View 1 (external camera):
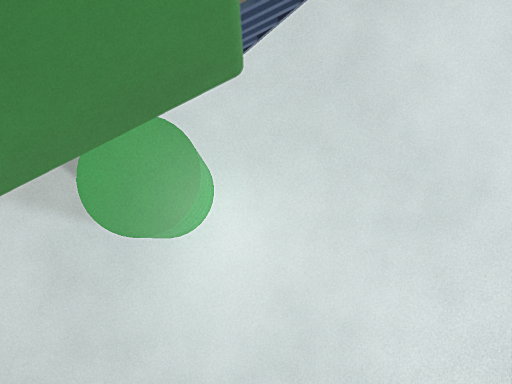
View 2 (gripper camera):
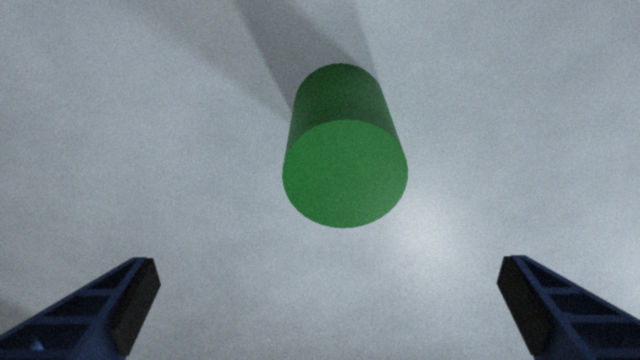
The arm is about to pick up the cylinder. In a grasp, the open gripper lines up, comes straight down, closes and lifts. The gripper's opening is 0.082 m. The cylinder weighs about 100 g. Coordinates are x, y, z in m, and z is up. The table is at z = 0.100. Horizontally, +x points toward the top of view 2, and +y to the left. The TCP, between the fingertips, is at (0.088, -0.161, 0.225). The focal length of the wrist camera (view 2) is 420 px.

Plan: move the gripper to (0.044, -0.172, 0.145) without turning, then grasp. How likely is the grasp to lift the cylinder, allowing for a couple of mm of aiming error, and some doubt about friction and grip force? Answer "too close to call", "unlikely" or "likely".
unlikely
